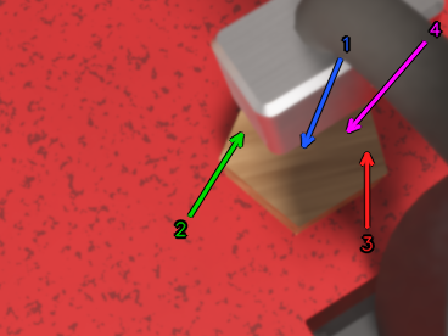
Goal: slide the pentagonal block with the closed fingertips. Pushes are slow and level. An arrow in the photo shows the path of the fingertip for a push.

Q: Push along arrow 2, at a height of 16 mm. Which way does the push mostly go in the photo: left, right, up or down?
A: up

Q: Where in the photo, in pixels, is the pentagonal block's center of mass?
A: (303, 149)

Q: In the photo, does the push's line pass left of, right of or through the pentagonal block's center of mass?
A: Left of it

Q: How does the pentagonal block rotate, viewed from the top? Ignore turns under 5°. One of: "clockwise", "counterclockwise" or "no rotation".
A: clockwise
